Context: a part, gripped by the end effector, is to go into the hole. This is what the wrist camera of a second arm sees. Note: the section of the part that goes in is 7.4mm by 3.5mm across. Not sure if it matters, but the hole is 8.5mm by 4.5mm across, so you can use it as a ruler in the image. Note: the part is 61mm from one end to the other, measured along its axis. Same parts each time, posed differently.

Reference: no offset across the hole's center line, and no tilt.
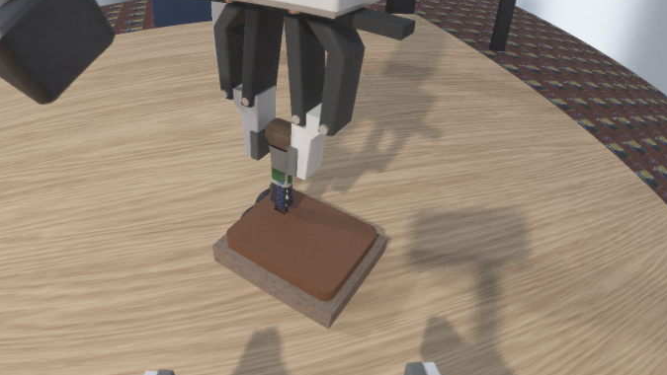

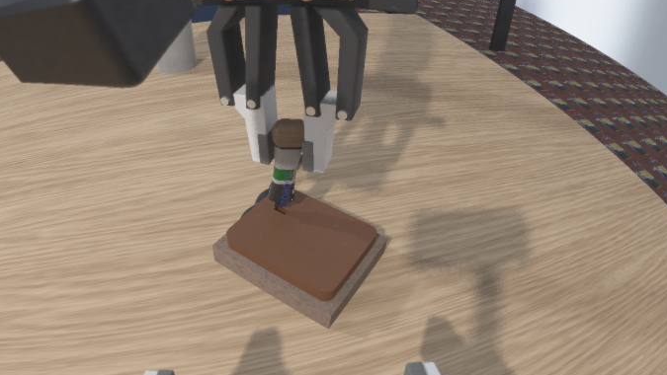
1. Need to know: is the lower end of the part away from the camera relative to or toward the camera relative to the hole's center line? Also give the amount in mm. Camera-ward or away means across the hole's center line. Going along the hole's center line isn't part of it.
Toward, 1.0 mm
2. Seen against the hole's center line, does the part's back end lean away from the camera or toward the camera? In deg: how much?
Toward, 4°

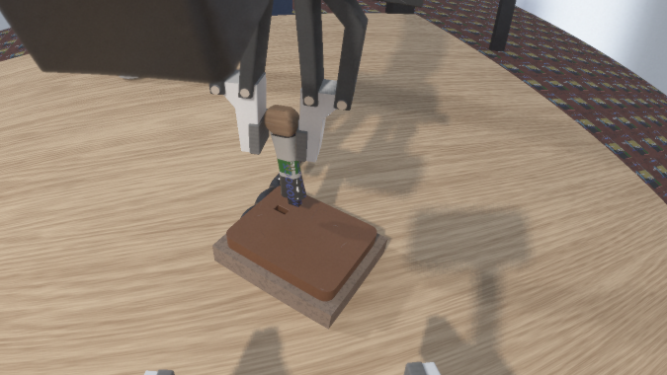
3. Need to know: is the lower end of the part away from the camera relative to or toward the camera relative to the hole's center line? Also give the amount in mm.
Toward, 8.7 mm
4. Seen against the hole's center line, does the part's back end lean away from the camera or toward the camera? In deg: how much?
Away, 6°

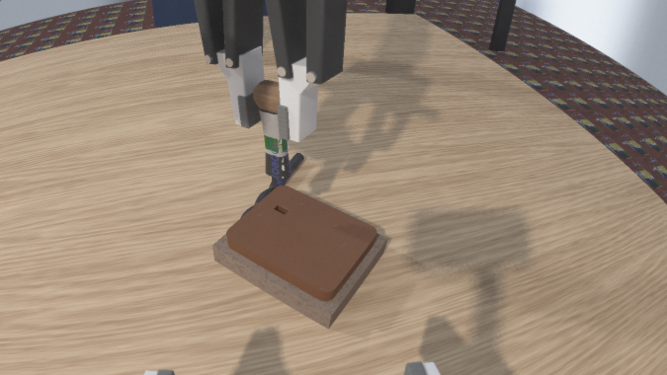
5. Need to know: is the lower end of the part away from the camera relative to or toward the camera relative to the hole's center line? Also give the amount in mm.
Toward, 4.9 mm
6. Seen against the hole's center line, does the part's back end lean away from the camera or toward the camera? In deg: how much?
Away, 3°

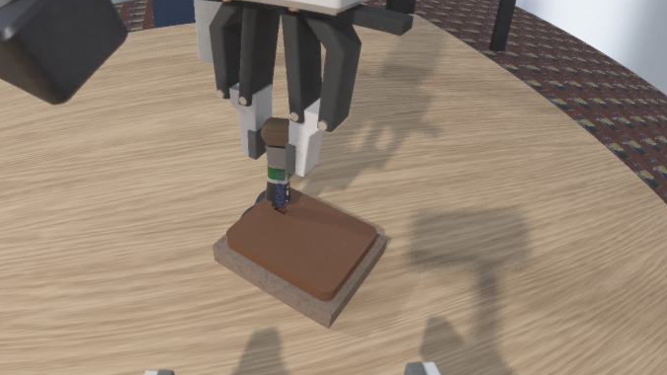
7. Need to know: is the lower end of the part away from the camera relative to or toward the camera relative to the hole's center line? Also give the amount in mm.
Away, 1.4 mm
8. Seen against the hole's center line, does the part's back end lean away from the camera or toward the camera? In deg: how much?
Toward, 1°
